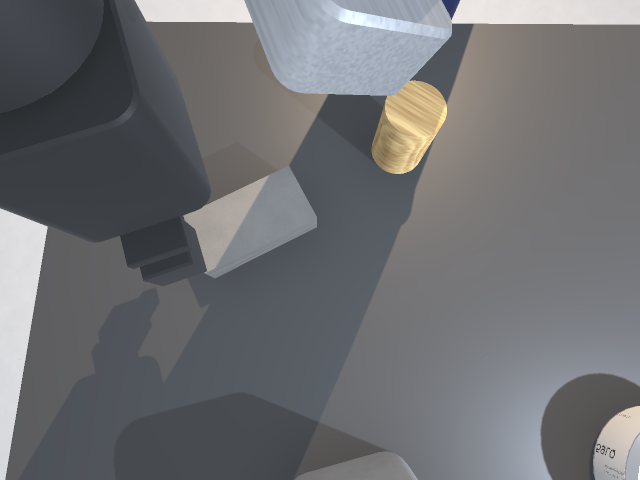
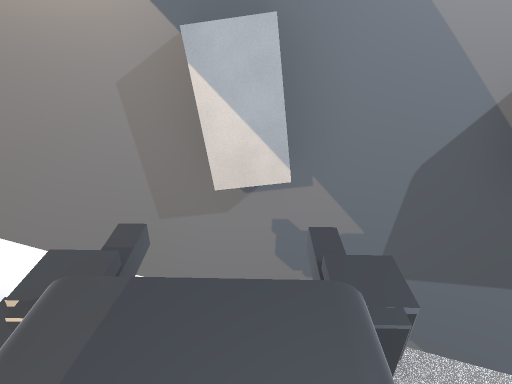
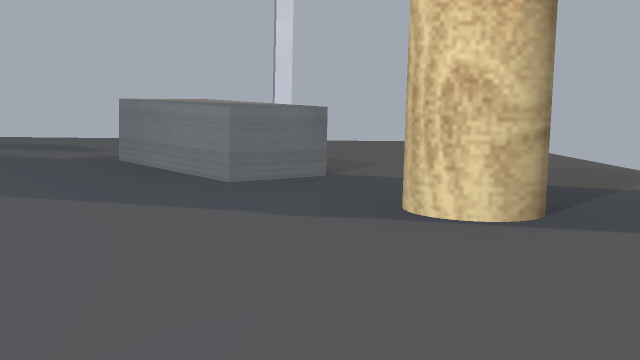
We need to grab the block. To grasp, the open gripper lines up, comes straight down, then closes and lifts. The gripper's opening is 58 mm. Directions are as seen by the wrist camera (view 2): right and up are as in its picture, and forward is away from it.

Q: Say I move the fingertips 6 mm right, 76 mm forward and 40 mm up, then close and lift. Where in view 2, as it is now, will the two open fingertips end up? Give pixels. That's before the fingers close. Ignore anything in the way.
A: (200, 150) and (297, 152)

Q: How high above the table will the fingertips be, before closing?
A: 7 mm

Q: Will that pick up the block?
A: Yes

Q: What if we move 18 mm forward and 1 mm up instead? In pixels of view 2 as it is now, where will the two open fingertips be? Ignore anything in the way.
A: (162, 226) and (300, 229)

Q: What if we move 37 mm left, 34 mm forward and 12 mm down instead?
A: (94, 249) and (217, 251)

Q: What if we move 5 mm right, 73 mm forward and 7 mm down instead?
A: (198, 230) and (296, 232)

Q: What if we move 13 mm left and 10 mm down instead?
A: (114, 261) and (272, 264)
